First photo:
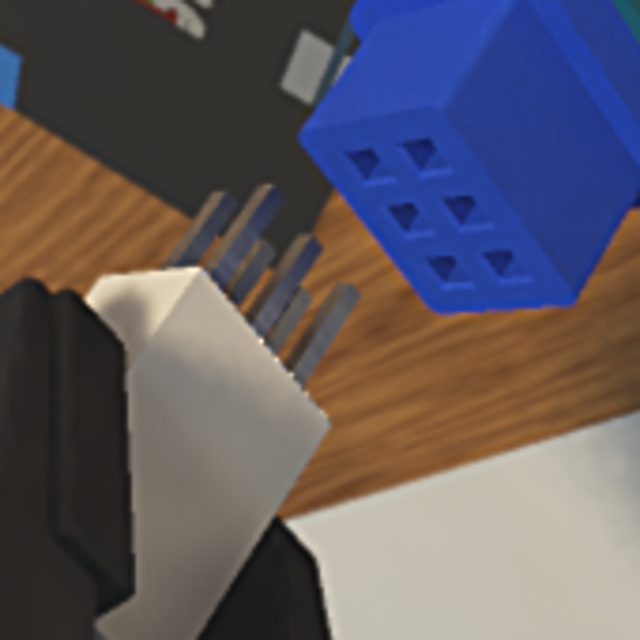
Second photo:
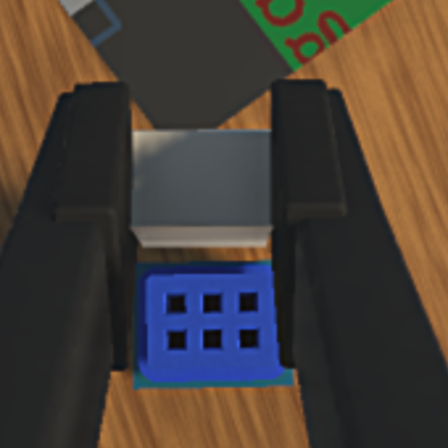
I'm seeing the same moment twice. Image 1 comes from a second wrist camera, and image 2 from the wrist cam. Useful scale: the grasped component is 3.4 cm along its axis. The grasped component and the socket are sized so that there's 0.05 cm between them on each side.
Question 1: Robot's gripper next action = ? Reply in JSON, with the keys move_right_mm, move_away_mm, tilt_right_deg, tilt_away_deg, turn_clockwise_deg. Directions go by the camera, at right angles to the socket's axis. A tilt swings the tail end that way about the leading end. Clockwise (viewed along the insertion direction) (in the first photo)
{"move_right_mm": 7.7, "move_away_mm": -13.0, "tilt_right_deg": 0, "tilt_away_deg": 0, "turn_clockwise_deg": -1}

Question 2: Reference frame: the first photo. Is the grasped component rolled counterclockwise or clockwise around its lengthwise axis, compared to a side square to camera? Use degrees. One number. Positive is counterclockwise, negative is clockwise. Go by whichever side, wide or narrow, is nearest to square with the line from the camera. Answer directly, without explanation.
-32
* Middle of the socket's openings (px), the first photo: (435, 217)
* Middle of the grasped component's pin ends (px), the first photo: (287, 244)
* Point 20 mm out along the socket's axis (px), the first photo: (290, 444)
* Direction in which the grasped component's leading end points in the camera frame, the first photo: [0.53, -0.75, 0.38]
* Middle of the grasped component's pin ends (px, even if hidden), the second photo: (205, 214)
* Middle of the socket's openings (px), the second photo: (211, 320)
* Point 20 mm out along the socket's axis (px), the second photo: (210, 315)
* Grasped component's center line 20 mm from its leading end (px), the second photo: (203, 194)
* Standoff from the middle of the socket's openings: 0.2 mm
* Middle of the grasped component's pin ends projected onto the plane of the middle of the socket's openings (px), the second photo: (205, 214)
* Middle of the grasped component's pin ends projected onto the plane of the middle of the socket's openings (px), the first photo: (288, 243)

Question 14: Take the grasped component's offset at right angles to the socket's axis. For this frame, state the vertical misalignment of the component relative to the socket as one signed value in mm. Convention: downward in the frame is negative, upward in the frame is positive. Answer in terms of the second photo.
+15.1 mm

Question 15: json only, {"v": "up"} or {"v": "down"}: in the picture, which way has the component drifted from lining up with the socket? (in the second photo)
{"v": "up"}
